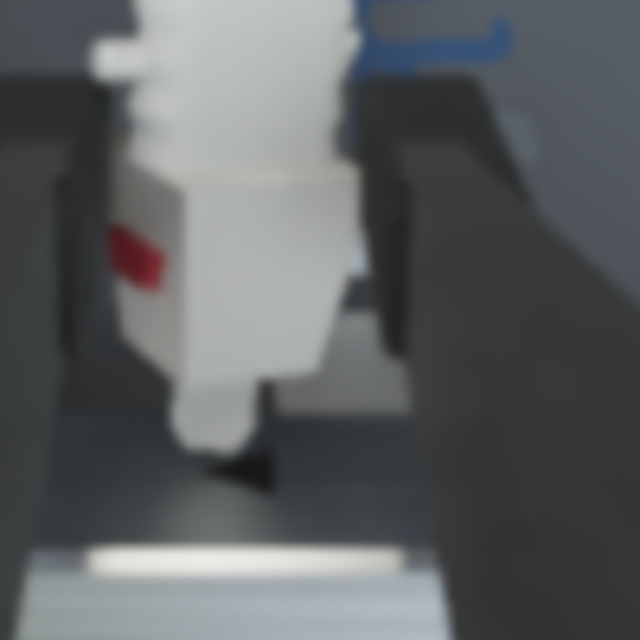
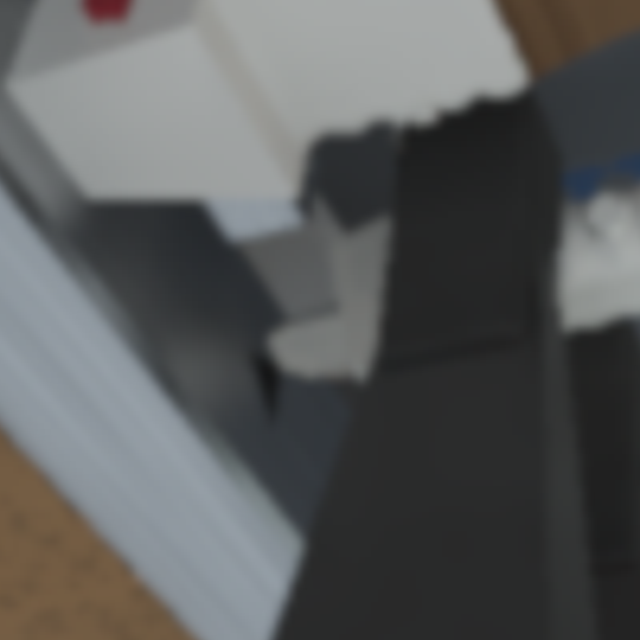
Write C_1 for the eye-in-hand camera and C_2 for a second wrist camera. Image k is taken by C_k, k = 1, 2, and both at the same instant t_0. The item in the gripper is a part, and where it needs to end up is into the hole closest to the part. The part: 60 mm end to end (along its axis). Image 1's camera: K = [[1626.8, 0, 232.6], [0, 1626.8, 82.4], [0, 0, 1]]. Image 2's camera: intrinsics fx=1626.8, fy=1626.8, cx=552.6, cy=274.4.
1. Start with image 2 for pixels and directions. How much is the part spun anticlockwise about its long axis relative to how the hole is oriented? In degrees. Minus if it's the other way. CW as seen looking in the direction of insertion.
27.2

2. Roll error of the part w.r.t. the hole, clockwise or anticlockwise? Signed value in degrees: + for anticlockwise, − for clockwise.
27.2

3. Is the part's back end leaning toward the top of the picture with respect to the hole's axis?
Yes

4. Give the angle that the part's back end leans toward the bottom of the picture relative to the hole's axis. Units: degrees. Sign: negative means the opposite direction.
-2.5

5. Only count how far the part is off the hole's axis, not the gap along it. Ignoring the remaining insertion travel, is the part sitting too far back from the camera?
No.

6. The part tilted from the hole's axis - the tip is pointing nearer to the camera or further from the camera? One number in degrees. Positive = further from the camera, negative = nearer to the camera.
-8.5

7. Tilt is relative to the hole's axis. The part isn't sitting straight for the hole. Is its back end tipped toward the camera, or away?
Away
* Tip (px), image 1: x=211, y=443
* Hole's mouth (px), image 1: x=246, y=471
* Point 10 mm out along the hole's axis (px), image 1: x=247, y=353
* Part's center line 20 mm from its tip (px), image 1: x=231, y=188
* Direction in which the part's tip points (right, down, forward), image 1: [-0.08, 0.98, 0.20]
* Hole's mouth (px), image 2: x=268, y=379
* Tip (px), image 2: x=274, y=345
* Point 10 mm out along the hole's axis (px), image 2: x=379, y=357
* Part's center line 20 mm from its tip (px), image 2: x=507, y=285
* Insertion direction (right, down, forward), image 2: [-0.95, 0.20, 0.24]
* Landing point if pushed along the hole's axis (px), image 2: x=256, y=348
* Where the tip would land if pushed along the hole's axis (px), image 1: x=211, y=462
